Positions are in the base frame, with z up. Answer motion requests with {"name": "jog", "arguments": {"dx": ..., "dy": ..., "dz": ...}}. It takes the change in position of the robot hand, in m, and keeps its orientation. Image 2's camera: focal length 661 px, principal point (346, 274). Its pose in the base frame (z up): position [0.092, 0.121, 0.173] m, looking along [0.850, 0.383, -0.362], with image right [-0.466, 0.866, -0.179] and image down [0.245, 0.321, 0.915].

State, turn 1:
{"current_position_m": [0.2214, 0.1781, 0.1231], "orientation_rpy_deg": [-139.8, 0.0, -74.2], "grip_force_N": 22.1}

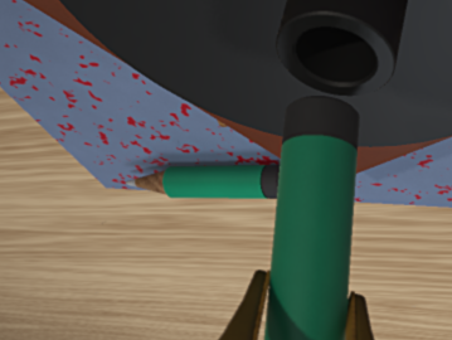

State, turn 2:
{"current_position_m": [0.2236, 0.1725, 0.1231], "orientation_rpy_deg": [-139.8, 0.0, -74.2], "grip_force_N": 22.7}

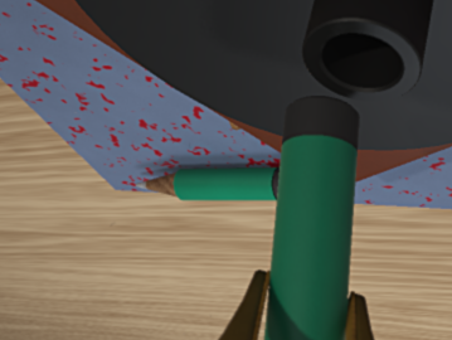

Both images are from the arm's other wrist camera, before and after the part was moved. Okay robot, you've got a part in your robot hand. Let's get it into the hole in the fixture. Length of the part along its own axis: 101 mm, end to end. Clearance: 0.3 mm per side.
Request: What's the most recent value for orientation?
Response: [-139.8, 0.0, -74.2]

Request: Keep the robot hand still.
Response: {"name": "jog", "arguments": {"dx": 0.0000, "dy": 0.0000, "dz": 0.0000}}

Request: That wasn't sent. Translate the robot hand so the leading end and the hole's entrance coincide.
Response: {"name": "jog", "arguments": {"dx": -0.0136, "dy": 0.0017, "dz": -0.0063}}

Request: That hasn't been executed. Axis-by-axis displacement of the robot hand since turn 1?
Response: [0.0022, -0.0056, 0.0000]
